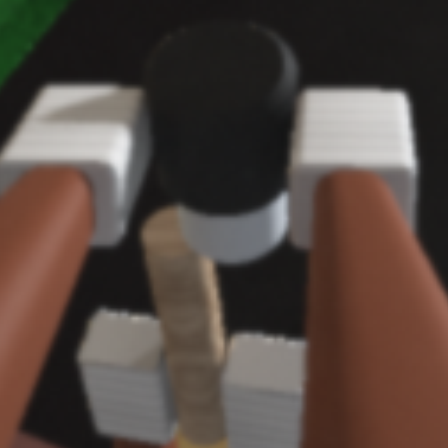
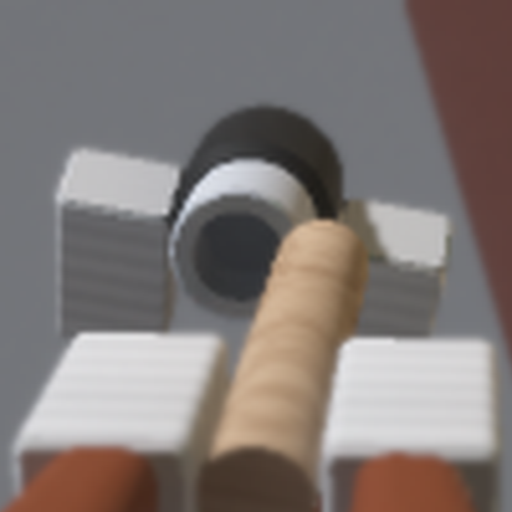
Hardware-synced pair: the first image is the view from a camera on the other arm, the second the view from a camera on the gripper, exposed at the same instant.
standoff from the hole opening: 5.3 mm
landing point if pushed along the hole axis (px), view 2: x=328, y=243
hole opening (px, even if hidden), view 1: x=233, y=221
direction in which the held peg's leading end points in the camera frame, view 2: [0.06, -0.44, 0.89]
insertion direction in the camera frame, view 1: [0.00, -0.70, -0.72]

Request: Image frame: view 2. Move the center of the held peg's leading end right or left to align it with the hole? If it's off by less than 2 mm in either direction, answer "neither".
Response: left

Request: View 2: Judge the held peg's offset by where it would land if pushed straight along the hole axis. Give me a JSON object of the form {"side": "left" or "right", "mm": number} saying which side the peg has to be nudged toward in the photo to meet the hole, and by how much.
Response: {"side": "left", "mm": 6.8}
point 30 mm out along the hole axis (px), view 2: x=186, y=395
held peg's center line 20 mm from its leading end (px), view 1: x=192, y=338
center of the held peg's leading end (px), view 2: x=323, y=263

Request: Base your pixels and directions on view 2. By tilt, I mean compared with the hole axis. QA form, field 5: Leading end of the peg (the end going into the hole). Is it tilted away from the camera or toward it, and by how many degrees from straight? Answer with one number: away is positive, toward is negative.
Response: -3.7°
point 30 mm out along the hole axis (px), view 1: x=247, y=368

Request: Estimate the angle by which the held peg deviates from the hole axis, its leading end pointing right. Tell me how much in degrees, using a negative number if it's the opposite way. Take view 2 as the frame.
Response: +0.9
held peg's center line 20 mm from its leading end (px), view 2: x=293, y=369
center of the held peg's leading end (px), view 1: x=175, y=231

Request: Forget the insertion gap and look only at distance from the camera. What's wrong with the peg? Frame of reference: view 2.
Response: Too close to the camera.

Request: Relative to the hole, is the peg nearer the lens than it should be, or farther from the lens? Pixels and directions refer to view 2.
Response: Nearer
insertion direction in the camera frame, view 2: [0.03, -0.39, 0.92]
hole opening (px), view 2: x=238, y=256
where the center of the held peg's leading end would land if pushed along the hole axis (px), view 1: x=170, y=202

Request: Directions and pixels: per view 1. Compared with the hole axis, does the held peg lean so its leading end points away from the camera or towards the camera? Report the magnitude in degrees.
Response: 3.7° away

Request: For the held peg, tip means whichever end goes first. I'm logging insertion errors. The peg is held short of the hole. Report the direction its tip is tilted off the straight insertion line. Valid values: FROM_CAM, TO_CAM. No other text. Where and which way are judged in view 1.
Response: FROM_CAM
